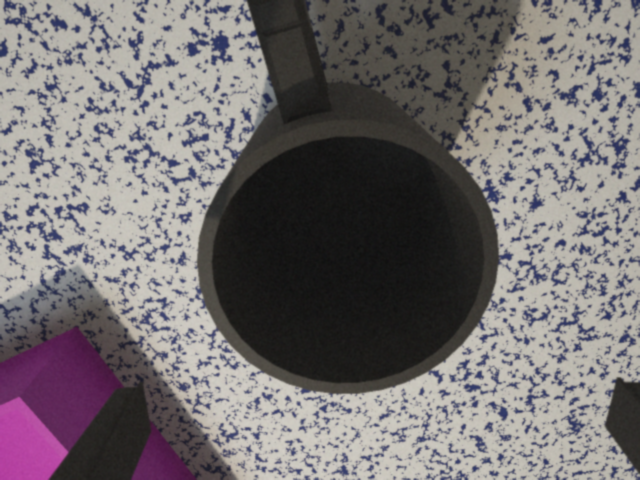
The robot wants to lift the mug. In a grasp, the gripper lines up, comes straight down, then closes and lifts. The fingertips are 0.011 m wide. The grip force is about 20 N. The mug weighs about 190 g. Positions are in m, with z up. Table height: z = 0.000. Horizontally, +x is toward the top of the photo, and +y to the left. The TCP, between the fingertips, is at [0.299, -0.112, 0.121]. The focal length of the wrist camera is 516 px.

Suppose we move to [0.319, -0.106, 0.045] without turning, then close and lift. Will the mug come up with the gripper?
Yes

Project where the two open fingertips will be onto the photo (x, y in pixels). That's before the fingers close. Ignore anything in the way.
[199, 183] and [474, 179]
